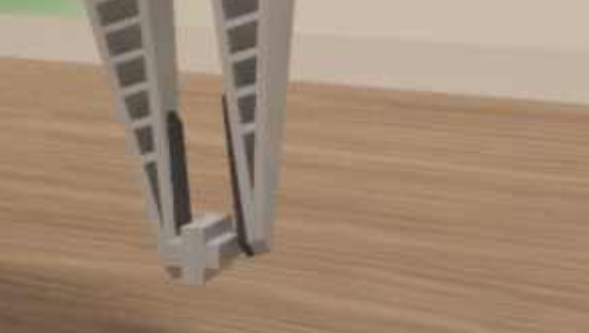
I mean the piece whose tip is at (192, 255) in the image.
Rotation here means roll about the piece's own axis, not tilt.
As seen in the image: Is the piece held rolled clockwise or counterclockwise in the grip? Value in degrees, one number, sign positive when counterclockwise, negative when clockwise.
-17
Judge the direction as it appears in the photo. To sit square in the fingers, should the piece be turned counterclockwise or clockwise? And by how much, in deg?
17° counterclockwise
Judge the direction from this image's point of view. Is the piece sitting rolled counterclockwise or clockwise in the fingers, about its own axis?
clockwise
